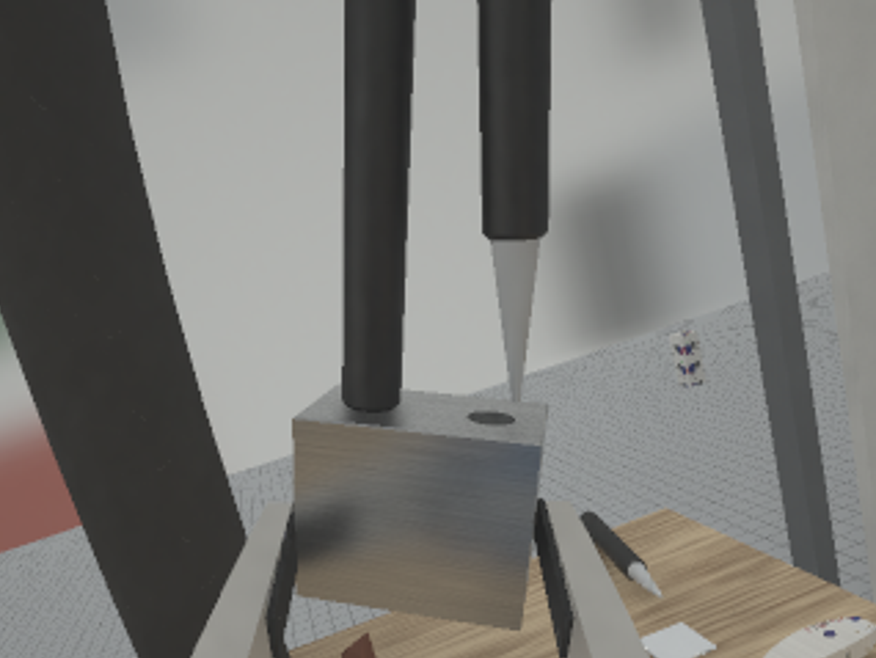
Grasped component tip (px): (516, 401)
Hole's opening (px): (491, 418)
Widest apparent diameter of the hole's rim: 49 px
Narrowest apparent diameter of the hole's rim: 14 px
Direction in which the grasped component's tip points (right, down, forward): [0.06, 0.92, 0.39]
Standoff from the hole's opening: 0.0028 m
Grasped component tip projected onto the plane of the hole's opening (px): (514, 415)

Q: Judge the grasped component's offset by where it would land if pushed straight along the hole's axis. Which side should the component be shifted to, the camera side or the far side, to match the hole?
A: The camera side, 3.4 mm.

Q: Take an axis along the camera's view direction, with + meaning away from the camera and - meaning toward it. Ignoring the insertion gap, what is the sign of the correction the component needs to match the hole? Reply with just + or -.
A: -

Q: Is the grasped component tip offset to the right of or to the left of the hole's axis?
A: Right

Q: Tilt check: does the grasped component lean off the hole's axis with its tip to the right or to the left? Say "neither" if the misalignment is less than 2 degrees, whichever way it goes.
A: Right

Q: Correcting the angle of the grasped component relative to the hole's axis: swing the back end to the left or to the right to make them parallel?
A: Right
